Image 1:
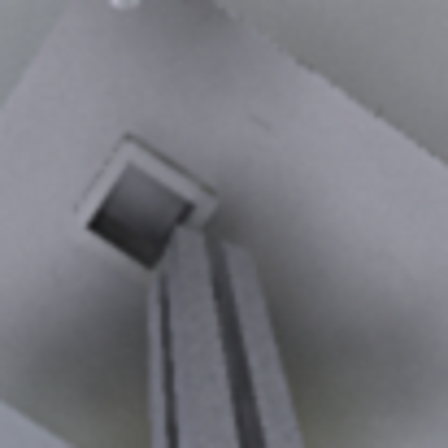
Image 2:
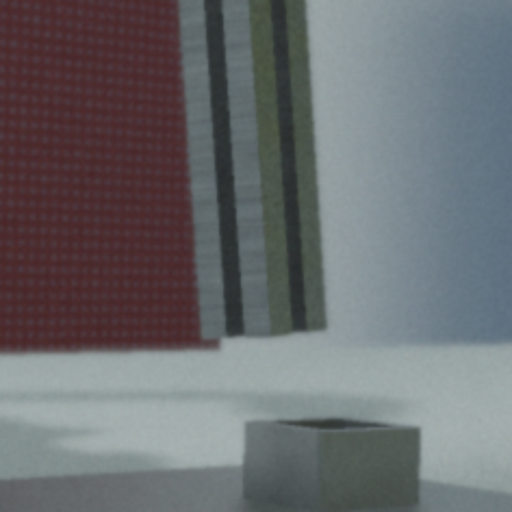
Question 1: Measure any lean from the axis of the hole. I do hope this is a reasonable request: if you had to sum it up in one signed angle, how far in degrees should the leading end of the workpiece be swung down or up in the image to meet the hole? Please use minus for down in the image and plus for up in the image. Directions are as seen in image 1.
-5°
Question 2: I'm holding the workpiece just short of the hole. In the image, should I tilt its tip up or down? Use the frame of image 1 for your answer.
Down
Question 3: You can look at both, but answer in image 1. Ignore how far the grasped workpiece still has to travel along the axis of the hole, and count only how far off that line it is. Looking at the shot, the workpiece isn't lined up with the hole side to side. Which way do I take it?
Left
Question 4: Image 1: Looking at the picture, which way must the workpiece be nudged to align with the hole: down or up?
Up
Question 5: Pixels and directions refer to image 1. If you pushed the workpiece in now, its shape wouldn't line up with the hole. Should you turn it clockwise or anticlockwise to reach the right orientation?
Turn it clockwise.
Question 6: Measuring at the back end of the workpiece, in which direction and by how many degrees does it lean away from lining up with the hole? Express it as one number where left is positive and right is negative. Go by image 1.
-2°
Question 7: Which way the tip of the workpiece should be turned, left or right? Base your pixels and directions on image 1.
It should be turned to the right.
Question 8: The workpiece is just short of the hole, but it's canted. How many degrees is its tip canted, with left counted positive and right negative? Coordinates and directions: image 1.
+2°
